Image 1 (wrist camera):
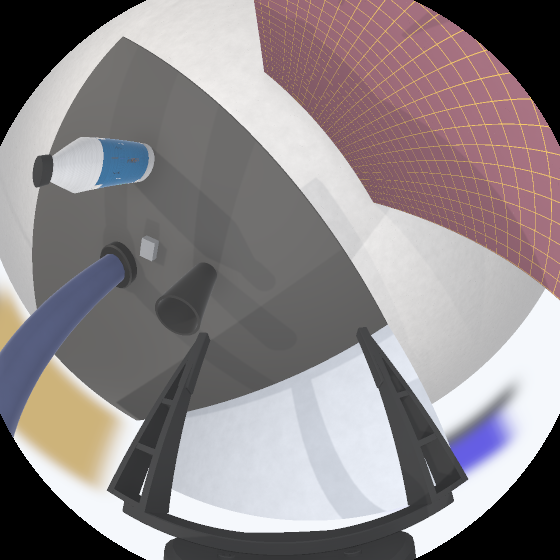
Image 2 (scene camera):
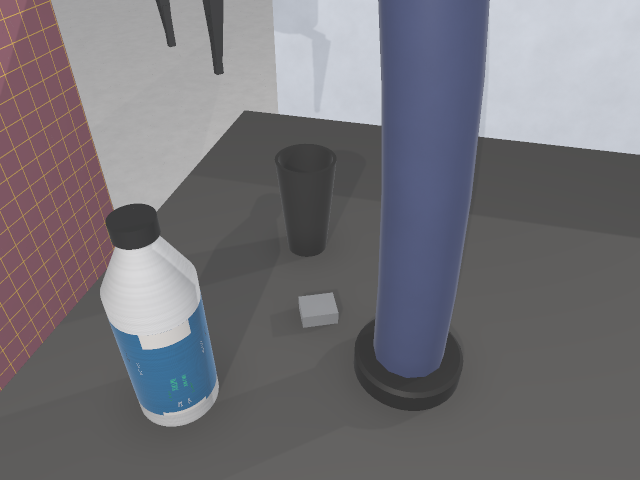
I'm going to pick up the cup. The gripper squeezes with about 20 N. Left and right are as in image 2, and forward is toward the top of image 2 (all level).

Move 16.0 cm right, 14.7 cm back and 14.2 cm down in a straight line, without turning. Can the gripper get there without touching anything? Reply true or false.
false
